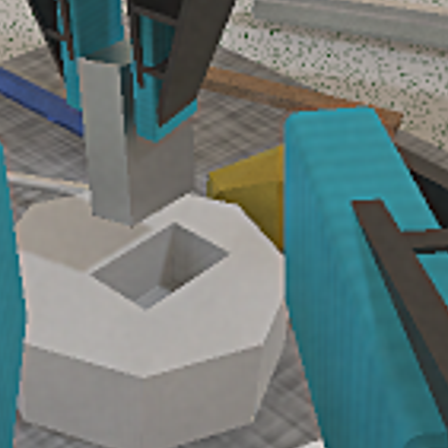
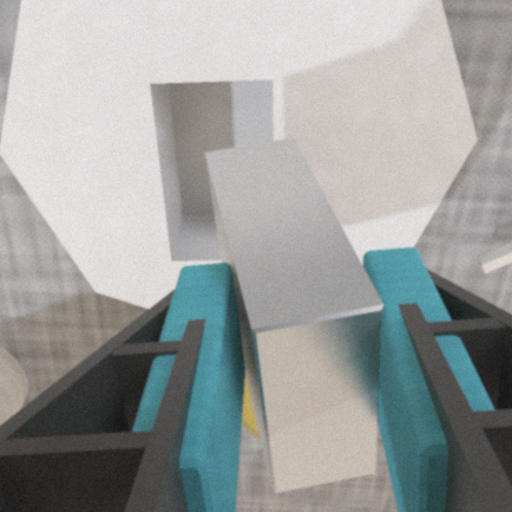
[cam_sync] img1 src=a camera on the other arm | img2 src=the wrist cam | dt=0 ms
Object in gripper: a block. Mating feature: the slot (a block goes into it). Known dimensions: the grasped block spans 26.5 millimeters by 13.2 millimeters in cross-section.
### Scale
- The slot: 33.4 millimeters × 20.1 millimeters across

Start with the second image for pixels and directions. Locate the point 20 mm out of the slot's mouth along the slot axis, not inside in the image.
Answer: (208, 231)
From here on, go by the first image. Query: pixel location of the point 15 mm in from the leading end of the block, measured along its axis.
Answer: (140, 149)
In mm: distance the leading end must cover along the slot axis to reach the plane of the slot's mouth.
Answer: 15.5 mm
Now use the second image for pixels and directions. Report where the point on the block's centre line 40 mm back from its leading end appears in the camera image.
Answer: (318, 400)
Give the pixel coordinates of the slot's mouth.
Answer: (217, 178)
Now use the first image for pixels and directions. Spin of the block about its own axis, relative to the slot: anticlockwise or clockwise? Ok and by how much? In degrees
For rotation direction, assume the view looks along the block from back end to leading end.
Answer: anticlockwise, 4.1°
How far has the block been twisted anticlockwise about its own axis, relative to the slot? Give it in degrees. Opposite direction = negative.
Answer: 4.1
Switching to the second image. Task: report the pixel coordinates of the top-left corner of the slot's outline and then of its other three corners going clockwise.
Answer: (149, 83), (272, 79), (275, 259), (171, 261)
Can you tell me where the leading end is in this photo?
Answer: (257, 222)
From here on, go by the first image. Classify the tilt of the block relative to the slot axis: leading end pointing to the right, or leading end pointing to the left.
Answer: right
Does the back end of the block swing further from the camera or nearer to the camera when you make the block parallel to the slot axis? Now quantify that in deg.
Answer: nearer, 9.8°
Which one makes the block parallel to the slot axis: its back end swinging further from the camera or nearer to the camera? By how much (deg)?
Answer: nearer, 9.8°
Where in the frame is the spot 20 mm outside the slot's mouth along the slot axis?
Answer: (164, 201)
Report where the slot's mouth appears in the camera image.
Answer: (160, 264)
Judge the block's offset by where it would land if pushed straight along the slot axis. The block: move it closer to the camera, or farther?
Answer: Closer
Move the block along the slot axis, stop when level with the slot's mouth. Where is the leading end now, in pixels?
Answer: (142, 250)
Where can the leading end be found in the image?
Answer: (144, 202)
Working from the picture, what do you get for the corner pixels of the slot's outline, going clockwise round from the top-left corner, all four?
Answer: (89, 274), (174, 222), (231, 253), (145, 310)
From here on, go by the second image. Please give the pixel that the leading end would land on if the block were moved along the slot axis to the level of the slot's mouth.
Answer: (259, 182)
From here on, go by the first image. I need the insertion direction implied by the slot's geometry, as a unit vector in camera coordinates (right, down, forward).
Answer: [0.02, 0.80, 0.60]
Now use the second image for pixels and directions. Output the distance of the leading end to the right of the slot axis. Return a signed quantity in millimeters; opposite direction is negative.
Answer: 7.5
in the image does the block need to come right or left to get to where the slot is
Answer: left
